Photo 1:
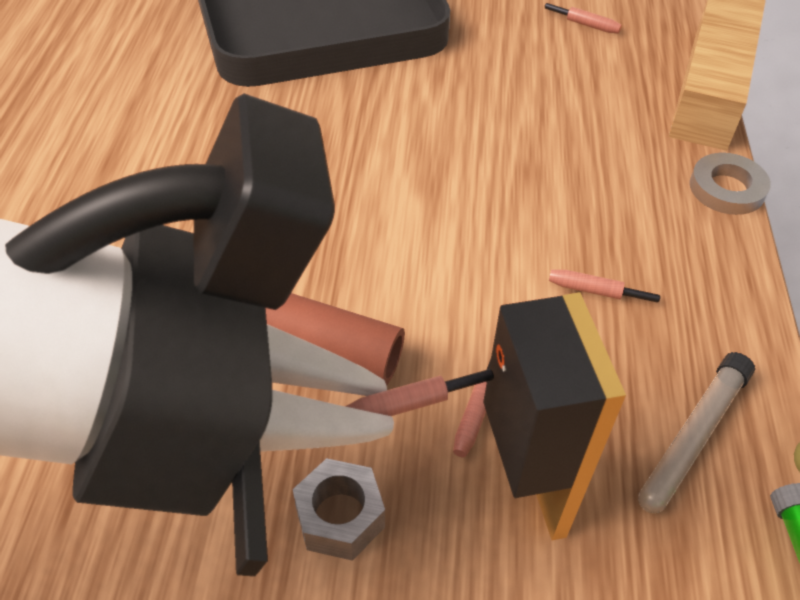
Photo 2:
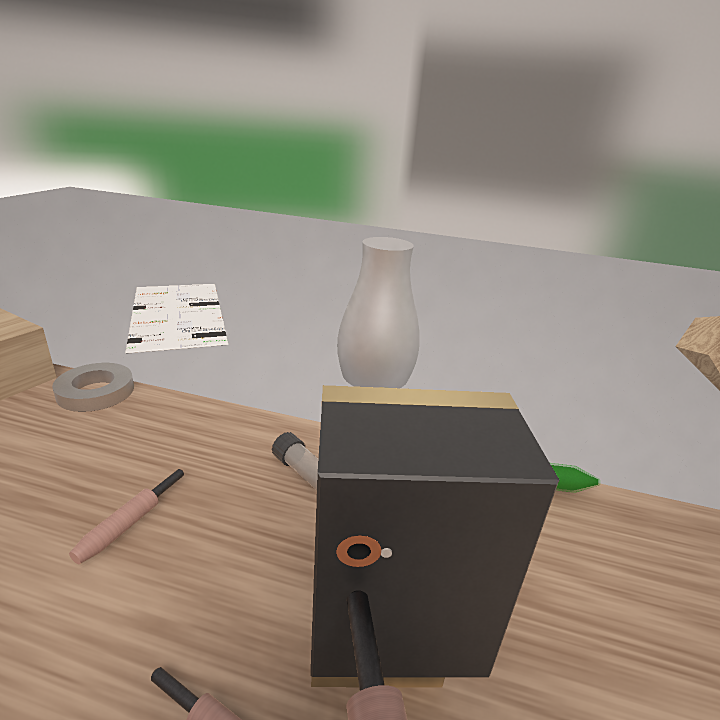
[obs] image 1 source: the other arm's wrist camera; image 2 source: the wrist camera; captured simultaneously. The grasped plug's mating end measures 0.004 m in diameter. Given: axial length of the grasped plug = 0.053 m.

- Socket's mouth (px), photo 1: [500, 356]
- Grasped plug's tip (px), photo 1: [492, 374]
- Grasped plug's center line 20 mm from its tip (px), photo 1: [438, 389]
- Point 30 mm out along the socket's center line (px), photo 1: [413, 370]
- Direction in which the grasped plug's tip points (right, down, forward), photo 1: [0.95, -0.24, 0.20]
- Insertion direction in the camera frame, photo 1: [0.98, -0.15, 0.13]
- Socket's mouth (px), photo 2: [359, 551]
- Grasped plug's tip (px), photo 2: [356, 595]
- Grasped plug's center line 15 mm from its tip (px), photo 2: [371, 680]
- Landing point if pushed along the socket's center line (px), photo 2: [356, 586]
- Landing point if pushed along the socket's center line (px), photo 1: [497, 373]

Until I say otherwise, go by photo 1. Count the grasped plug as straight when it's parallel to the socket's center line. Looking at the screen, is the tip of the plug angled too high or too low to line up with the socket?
Too high

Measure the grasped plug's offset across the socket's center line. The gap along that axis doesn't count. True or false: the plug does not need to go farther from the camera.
True

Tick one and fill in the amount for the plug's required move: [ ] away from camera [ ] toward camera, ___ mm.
Toward camera, 8 mm

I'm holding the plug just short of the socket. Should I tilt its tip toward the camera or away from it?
Toward the camera.

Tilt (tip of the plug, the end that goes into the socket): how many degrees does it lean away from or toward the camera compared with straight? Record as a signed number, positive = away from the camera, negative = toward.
3.7°
